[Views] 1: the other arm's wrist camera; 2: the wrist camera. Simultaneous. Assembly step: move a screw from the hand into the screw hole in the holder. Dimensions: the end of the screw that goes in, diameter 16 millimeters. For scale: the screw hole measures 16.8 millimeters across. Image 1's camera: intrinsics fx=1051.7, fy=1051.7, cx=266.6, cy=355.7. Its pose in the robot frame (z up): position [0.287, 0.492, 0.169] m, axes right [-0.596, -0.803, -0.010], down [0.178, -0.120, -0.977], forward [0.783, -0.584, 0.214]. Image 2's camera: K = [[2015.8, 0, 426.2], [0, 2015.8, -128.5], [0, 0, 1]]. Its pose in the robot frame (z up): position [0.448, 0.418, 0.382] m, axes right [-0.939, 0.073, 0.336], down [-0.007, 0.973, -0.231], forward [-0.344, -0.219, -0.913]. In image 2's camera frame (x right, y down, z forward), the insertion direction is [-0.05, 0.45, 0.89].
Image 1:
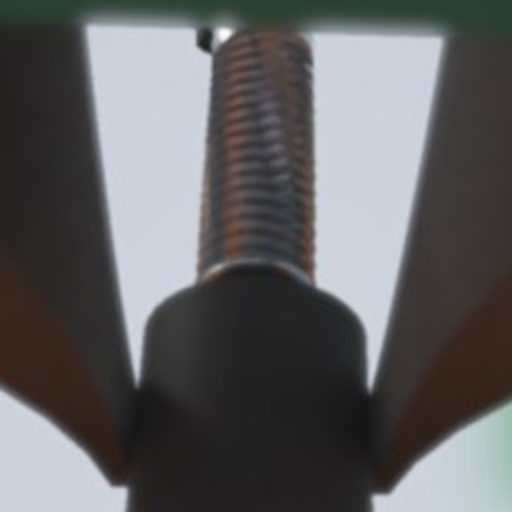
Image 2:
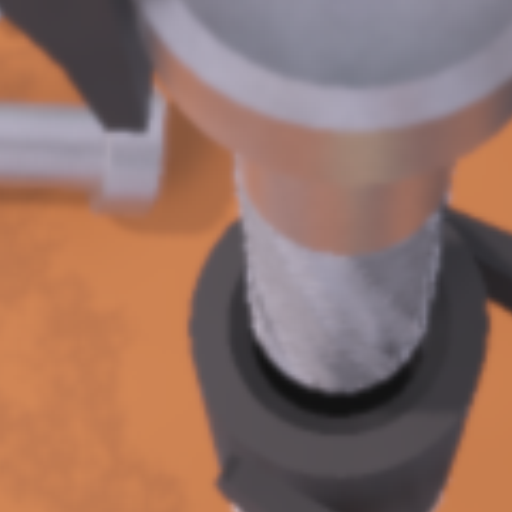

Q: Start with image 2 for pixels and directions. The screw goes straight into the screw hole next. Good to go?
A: Yes. It's lined up and straight, so slide it straight in.
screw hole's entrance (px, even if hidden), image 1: [255, 343]
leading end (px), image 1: [255, 301]
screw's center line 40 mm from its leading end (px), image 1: [262, 84]
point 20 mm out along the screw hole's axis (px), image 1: [259, 221]
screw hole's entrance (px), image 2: [339, 321]
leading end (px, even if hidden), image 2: [340, 306]
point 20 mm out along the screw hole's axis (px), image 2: [341, 263]
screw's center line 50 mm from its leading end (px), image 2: [347, 119]
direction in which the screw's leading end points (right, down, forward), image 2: [-0.05, 0.44, 0.89]
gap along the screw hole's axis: 0.6 cm
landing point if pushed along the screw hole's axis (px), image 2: [339, 323]
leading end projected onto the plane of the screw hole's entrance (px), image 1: [253, 342]
